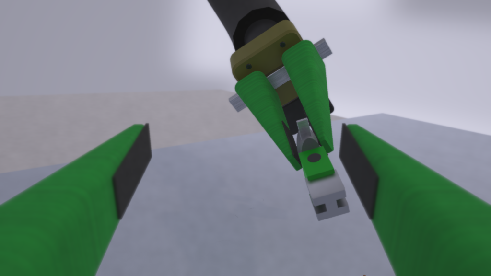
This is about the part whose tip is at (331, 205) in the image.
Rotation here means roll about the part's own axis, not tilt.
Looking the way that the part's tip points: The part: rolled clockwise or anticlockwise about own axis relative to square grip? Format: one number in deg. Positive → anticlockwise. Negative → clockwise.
16.7
